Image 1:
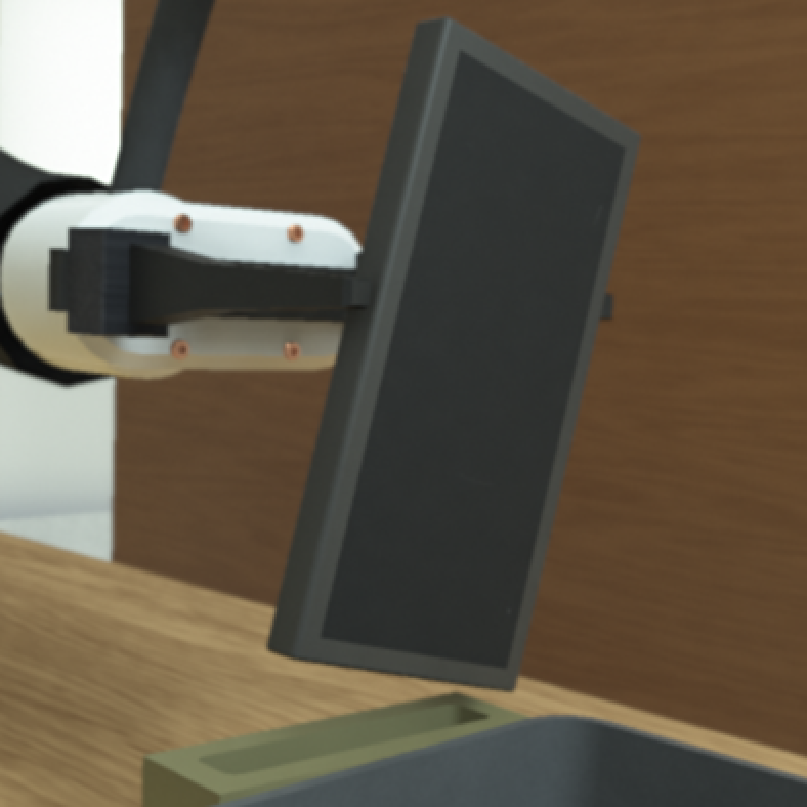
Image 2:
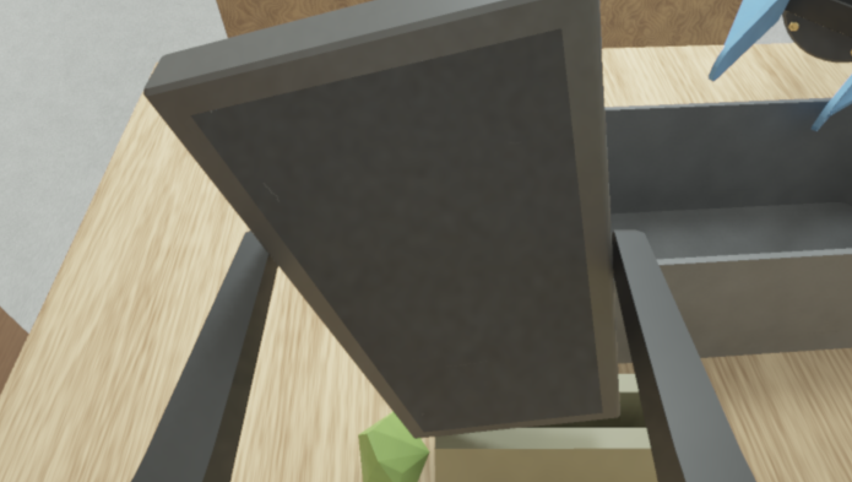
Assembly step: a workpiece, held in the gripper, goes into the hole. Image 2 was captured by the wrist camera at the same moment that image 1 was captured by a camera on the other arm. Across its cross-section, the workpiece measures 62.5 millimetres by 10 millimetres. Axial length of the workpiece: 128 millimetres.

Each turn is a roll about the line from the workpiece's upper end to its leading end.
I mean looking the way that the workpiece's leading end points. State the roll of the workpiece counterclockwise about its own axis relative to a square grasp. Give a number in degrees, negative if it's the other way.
0
